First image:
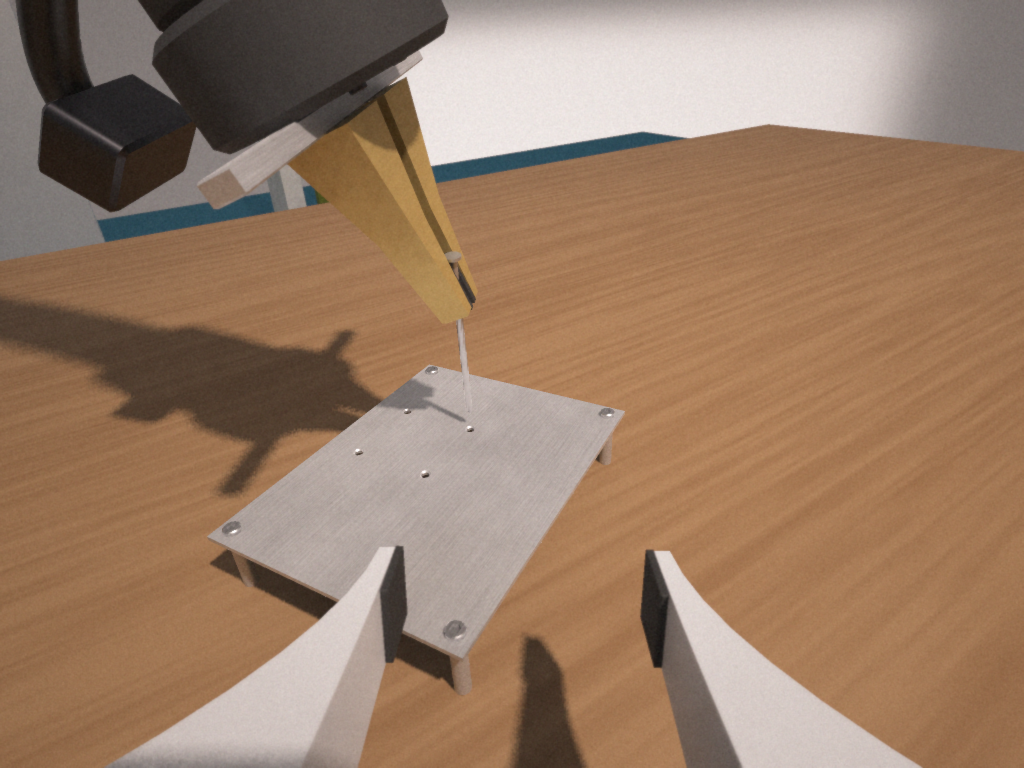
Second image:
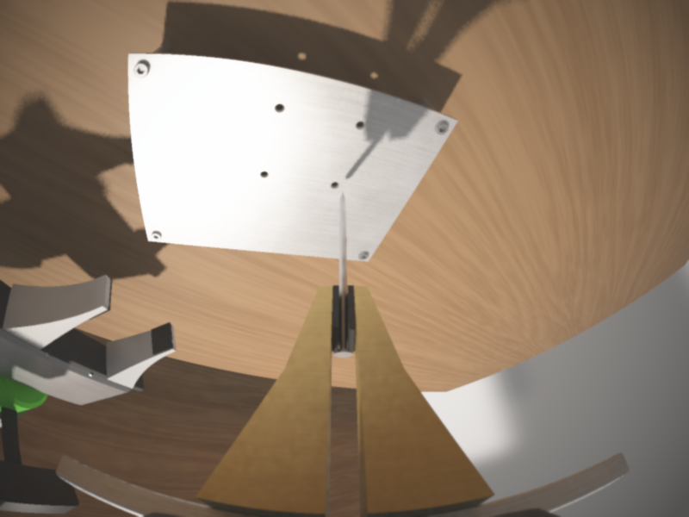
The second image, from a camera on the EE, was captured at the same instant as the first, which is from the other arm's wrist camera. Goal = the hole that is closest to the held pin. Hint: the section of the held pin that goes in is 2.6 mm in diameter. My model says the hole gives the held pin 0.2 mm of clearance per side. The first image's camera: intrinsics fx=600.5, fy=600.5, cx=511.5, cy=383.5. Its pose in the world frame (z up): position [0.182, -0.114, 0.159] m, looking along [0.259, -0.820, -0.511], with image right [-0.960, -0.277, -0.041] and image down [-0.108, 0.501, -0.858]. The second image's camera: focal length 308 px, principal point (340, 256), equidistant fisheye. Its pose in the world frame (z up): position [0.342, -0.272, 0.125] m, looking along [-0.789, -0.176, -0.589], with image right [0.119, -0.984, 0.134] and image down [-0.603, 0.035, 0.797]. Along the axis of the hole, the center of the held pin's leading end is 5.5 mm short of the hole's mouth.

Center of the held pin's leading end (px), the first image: (469, 413)
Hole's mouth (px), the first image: (470, 429)
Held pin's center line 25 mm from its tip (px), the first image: (464, 362)
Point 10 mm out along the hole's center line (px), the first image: (468, 407)
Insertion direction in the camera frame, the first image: [0.04, 0.86, 0.51]
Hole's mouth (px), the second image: (335, 185)
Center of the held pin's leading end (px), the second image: (342, 192)
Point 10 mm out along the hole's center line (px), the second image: (338, 201)
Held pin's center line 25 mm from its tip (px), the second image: (342, 239)
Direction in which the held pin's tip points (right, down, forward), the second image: [0.00, -0.82, 0.57]
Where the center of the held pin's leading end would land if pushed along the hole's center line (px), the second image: (340, 184)
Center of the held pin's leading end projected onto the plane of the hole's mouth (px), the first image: (470, 425)

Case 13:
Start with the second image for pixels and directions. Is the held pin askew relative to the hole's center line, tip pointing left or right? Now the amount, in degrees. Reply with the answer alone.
8° right

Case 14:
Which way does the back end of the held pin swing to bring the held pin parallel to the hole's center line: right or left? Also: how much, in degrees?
8° right

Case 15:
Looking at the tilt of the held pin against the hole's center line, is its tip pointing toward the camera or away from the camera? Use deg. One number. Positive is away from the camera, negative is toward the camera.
0
